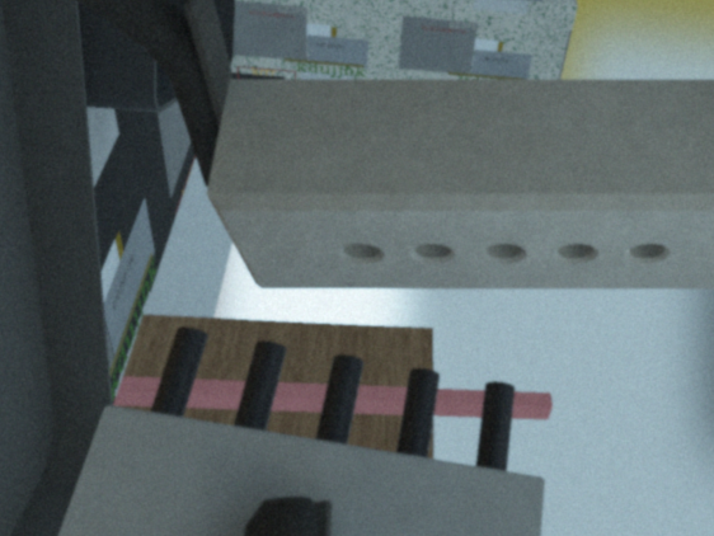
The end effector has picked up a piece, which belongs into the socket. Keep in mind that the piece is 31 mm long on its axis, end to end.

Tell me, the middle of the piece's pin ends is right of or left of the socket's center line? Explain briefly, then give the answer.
Leading end at [348, 359], socket at [504, 254]
Gap along the axis ≈ 12.4 mm
Pushed straight in, it lands at [358, 251]
Its miss has a component of 146.4 px left
Scale that way ≈ 8.97 px/mm
Offset = 146.4 / 8.97 = 16.3 mm
Final answer: Left
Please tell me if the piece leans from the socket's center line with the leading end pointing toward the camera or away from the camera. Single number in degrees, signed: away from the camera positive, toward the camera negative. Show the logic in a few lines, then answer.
If it were straight, the piece would be seen about 71° from end-on
It's seen about 73° from end-on
Its rear end leans 73 - 71 = 2° away from the camera, so its leading end points toward the camera
Final answer: -2
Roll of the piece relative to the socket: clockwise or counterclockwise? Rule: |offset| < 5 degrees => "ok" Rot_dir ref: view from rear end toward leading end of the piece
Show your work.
Across its leading end, its midline runs from [178, 330] to [514, 388]
Matched to the socket, that would run from [184, 339] to [517, 380]
So it's rolled about 10° clockwise
Final answer: Clockwise
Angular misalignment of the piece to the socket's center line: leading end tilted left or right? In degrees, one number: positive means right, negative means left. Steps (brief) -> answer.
Leading end at [348, 359]
10 mm back along its center line: [327, 459]
If it were straight, that would be at [340, 460]
The difference has a component of 12.7 px left
At about 10.41 px/mm, that's 12.7 / 10.41 = 1.2 mm
Its rear end leans asin(1.2 / 10) = 7° that way, so its leading end points right
Final answer: 7
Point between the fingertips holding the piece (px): [337, 517]
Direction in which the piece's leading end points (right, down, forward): [0.12, -0.84, 0.52]
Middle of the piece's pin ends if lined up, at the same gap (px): [506, 361]
